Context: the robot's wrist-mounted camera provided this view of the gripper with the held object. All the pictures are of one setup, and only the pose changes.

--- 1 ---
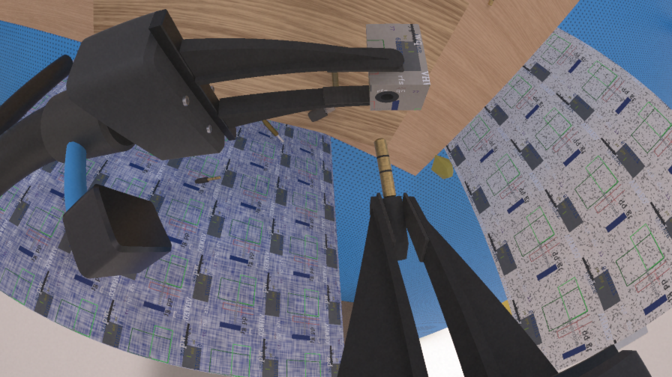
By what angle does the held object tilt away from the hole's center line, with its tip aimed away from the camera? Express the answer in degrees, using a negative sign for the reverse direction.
-2
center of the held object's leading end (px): (379, 139)
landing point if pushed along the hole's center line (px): (377, 100)

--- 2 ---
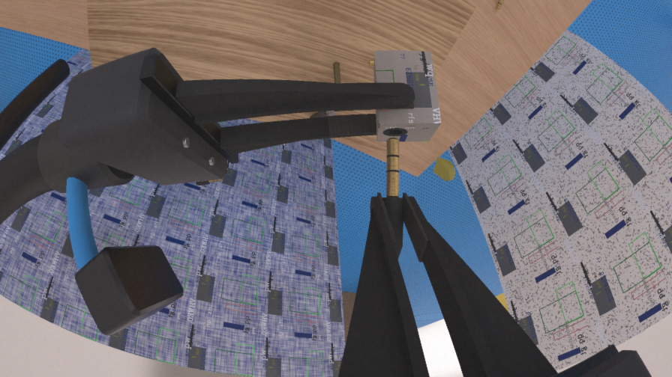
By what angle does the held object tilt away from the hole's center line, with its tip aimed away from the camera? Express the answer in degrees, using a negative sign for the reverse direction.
1
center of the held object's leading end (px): (392, 139)
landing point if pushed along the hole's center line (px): (392, 132)

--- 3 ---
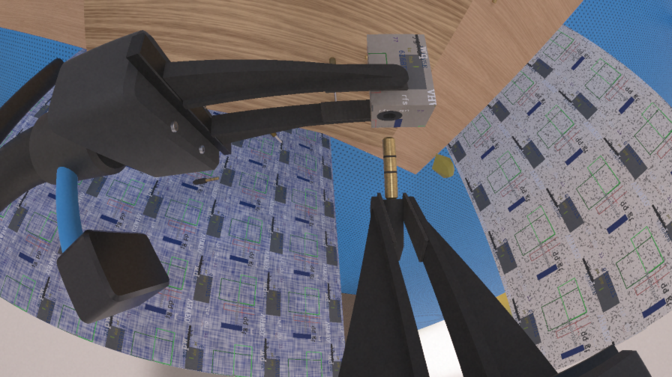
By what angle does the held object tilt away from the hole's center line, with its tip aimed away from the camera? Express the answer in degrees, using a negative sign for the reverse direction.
-8
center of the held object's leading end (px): (388, 137)
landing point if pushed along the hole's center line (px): (387, 118)

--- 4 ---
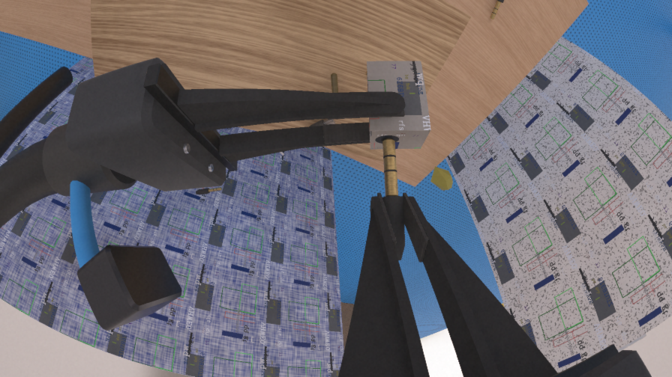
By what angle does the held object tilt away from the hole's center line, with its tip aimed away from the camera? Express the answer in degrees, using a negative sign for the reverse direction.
2
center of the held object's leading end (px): (388, 140)
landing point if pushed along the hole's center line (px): (388, 137)
